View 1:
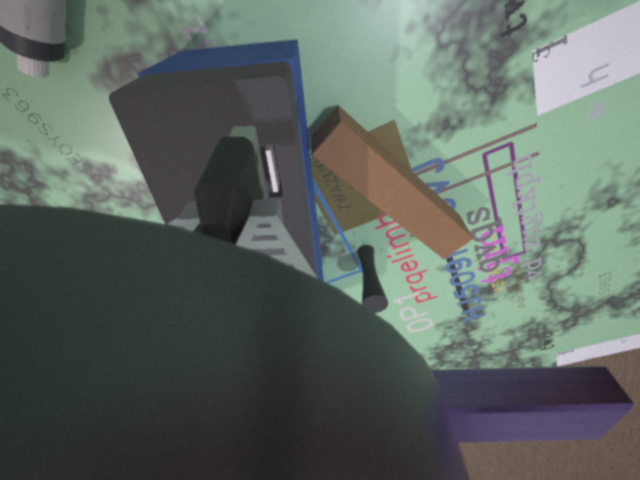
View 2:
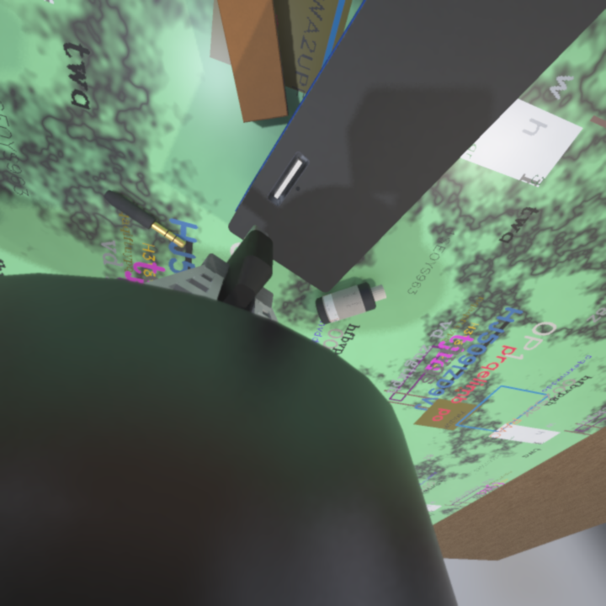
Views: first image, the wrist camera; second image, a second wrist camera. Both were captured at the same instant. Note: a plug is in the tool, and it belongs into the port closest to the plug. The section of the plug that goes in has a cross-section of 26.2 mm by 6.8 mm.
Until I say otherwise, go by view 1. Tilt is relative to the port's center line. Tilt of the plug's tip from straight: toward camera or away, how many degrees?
Toward, 4°
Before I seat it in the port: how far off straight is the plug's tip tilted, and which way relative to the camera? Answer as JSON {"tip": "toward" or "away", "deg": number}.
{"tip": "toward", "deg": 4}
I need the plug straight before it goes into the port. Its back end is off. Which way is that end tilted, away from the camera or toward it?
Away from the camera.
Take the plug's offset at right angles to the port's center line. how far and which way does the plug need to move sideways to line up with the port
7.8 mm right
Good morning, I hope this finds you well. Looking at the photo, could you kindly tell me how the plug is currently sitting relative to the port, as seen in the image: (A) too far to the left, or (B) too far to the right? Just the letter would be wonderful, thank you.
A
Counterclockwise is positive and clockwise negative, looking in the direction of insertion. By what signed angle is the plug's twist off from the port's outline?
-3°
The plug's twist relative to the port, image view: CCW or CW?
CW
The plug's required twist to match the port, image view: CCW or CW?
CCW
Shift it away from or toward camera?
Away
